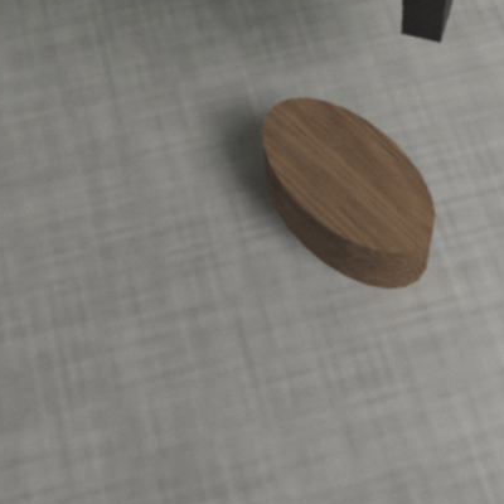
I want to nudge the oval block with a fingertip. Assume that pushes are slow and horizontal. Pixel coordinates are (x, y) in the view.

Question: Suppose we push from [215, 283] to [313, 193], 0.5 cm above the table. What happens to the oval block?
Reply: It slides, and turns clockwise by about 35° (seen from above).
